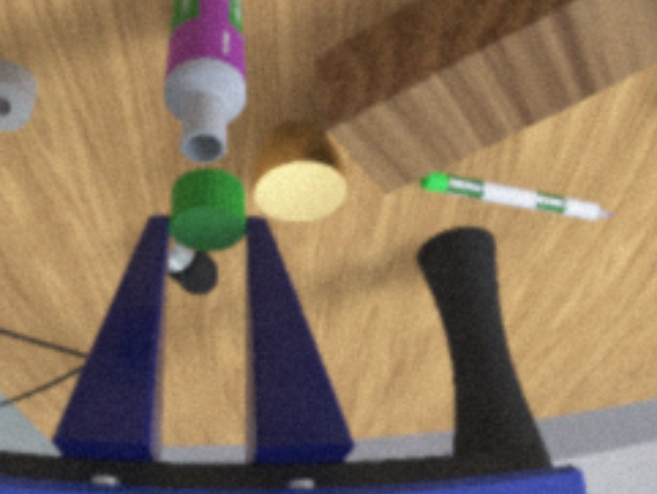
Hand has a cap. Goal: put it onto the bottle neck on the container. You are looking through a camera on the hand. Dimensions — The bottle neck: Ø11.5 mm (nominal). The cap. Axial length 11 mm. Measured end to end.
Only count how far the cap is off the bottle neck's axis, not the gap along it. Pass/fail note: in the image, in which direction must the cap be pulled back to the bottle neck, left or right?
Left
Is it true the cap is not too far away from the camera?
No
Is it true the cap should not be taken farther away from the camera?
Yes
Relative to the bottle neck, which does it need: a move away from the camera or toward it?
toward
